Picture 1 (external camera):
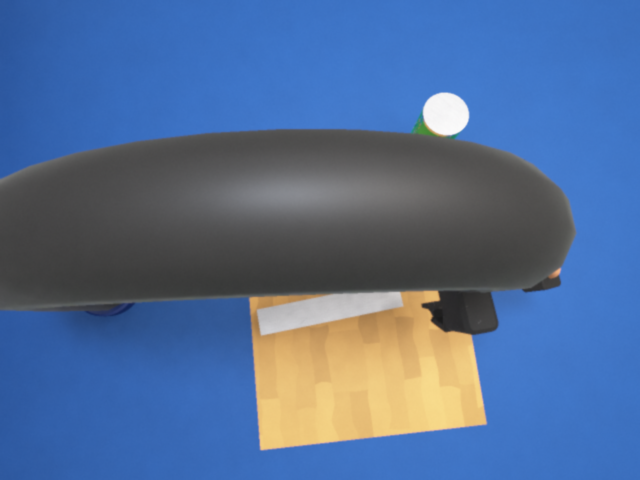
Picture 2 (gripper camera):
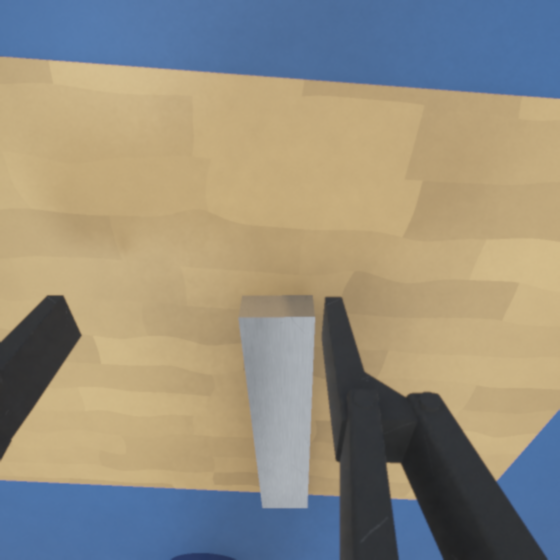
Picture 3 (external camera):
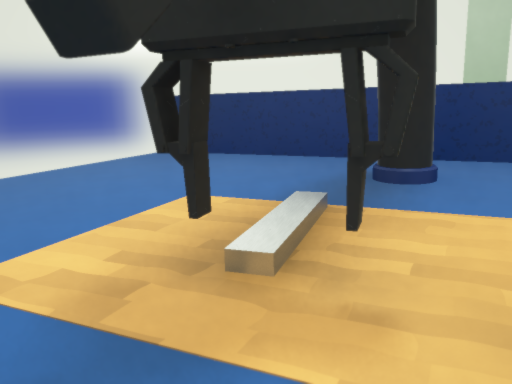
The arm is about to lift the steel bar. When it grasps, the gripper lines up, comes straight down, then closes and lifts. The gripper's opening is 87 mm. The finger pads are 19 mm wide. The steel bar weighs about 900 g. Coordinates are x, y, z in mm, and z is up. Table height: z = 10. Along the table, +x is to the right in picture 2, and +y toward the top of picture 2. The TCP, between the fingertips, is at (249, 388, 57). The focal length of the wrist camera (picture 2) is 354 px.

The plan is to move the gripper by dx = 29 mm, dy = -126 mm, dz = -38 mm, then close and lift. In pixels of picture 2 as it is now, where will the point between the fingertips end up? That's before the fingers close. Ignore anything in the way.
(281, 426)

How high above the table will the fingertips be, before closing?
9 mm

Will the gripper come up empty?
No.

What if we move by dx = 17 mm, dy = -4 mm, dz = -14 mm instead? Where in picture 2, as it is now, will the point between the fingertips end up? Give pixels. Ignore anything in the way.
(250, 301)
